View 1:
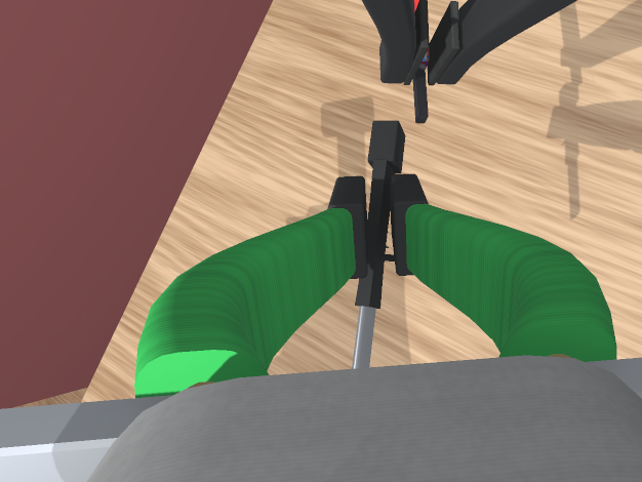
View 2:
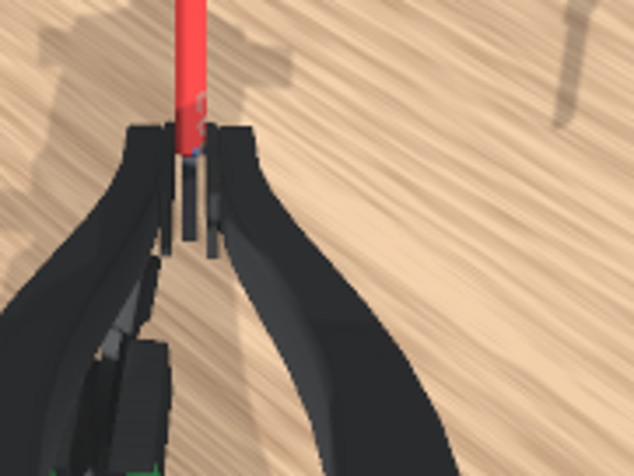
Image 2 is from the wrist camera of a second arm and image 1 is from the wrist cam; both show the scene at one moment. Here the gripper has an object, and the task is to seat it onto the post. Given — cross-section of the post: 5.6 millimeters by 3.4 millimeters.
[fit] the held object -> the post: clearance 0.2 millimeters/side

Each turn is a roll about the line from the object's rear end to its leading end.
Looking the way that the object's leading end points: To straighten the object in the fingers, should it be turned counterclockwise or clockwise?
clockwise
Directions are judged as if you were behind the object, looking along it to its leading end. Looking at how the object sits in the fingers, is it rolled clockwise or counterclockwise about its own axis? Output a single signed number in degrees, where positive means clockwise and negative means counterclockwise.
-14.4
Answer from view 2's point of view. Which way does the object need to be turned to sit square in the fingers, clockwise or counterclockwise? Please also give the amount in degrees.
14.4 degrees counterclockwise
